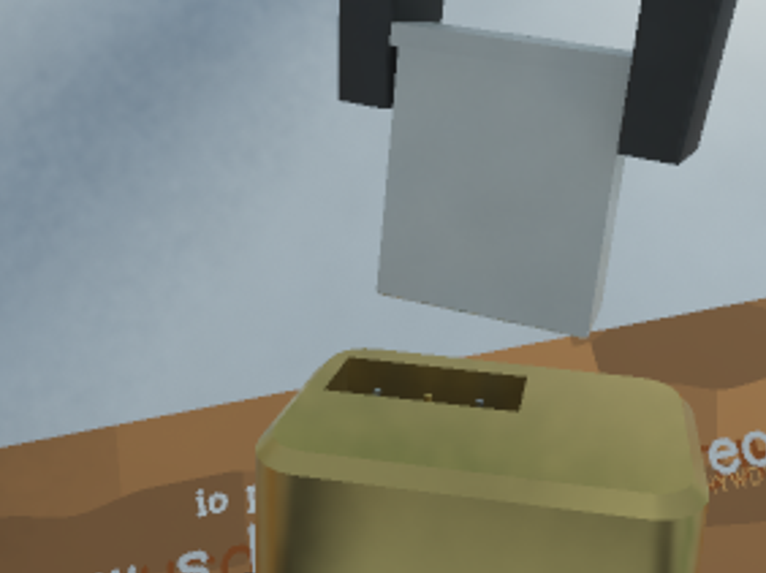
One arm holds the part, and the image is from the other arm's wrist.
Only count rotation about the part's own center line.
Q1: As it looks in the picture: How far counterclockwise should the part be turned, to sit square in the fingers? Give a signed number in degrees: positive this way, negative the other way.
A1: -7
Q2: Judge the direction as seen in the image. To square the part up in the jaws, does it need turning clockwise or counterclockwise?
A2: Clockwise
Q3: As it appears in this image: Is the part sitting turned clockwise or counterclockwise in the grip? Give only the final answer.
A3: Counterclockwise
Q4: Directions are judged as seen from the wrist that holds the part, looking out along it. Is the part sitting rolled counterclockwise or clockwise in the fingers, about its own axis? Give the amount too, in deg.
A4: 7° counterclockwise
